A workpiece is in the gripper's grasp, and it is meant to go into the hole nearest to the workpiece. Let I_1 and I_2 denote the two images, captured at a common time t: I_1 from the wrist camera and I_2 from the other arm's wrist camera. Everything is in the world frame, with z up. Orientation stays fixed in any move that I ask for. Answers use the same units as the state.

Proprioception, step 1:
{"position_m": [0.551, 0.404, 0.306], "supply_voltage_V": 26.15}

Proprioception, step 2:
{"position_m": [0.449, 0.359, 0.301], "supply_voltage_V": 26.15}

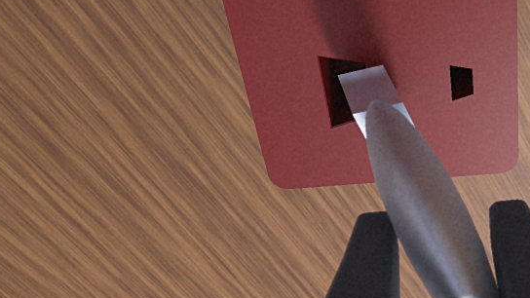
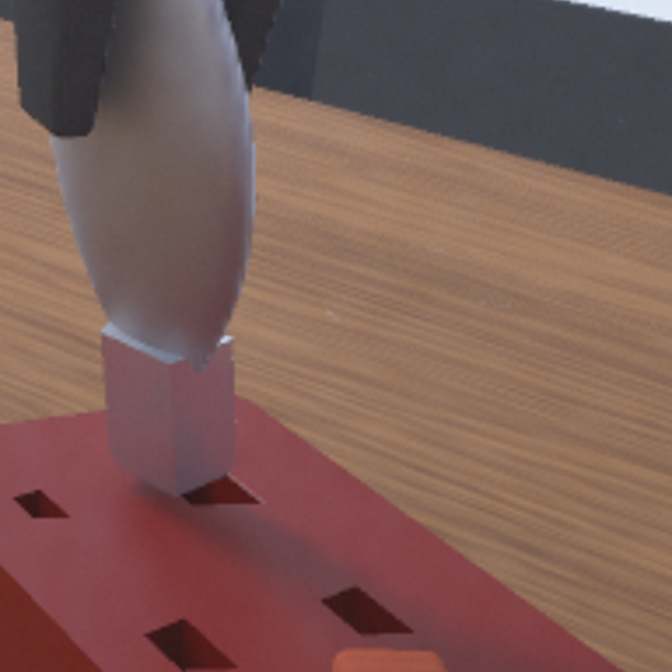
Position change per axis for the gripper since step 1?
[-0.102, -0.045, -0.005]
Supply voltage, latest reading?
26.15 V
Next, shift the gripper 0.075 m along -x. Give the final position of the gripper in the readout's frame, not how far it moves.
[0.374, 0.359, 0.301]
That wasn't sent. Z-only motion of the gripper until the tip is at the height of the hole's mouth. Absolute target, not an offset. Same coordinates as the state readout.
[0.449, 0.359, 0.299]
